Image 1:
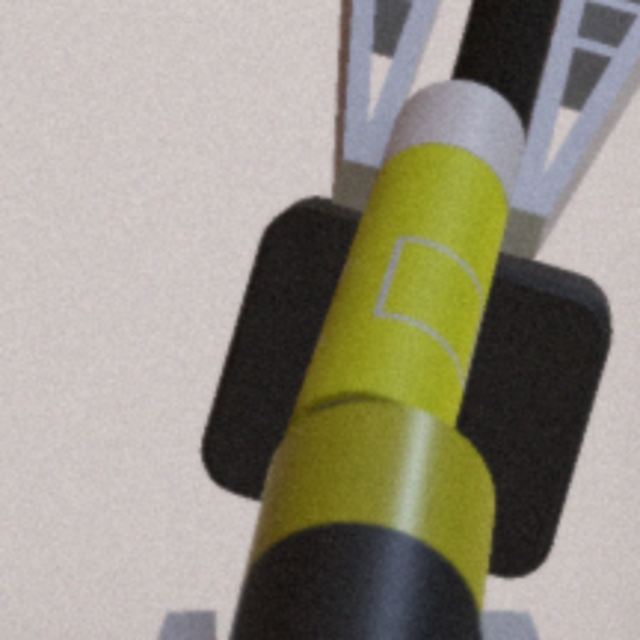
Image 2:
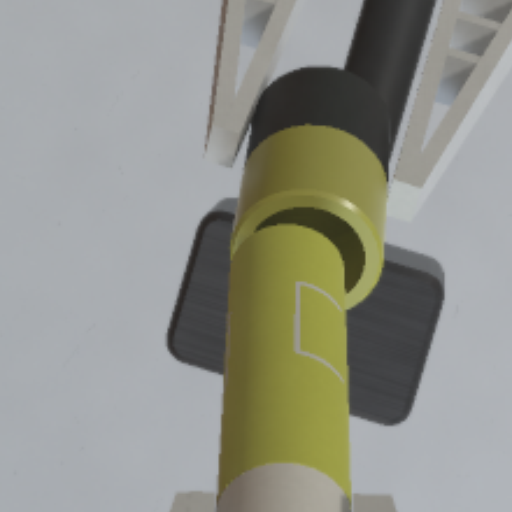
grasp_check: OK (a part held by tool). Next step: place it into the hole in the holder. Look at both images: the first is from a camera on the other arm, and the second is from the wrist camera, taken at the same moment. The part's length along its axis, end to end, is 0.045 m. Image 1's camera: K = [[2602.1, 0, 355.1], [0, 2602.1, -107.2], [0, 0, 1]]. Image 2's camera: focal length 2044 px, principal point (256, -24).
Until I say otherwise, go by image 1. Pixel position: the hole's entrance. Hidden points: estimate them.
(381, 492)
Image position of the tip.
(361, 461)
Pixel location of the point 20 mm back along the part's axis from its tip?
(411, 296)
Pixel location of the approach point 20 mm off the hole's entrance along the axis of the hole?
(412, 313)
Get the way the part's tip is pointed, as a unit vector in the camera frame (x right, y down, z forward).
[-0.18, 0.40, -0.90]
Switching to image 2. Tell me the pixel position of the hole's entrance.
(306, 256)
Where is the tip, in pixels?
(287, 270)
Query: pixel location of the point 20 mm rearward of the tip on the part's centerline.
(285, 407)
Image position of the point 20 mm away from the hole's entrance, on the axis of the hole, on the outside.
(290, 390)
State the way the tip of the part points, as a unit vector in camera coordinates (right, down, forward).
[0.02, -0.44, 0.90]
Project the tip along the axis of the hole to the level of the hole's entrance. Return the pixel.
(290, 244)
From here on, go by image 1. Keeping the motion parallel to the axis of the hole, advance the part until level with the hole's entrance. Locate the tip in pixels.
(354, 502)
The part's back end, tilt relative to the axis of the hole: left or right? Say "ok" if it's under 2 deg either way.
Right
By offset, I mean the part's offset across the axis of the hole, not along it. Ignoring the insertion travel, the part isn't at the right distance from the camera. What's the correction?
Bring it closer to the camera.
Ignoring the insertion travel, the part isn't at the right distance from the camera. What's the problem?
It's too far from the camera.
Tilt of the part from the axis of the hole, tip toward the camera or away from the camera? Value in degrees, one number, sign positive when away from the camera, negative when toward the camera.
-0.6
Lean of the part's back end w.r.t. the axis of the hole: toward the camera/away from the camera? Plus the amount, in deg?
Away, 0.6 deg
